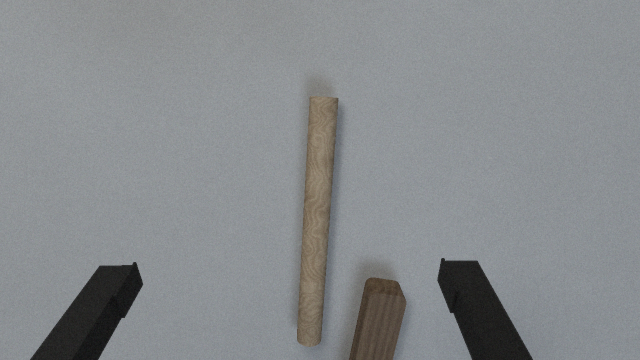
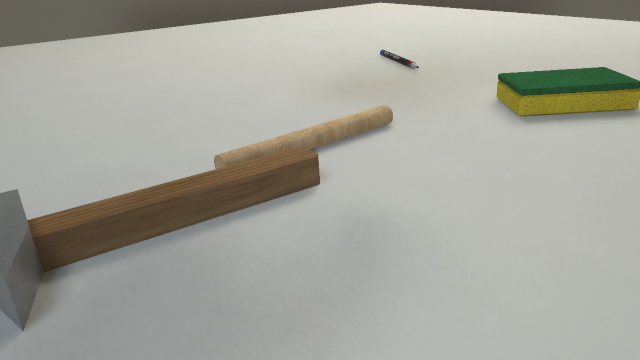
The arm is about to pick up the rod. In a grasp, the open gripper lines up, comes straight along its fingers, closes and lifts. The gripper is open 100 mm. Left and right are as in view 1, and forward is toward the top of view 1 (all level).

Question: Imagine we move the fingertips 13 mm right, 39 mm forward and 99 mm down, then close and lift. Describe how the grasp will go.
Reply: The fingers miss it, and close on air.

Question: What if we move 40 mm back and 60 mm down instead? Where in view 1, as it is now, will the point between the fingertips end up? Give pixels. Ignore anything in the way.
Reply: (299, 286)

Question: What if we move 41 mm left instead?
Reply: (166, 271)

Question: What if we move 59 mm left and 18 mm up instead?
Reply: (78, 302)

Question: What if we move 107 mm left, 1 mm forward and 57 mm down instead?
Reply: (75, 213)

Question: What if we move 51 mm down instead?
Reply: (297, 218)

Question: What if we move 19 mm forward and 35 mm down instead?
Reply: (294, 187)

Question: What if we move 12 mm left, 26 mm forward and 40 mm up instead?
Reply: (218, 248)

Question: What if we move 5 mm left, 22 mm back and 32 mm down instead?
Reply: (284, 282)
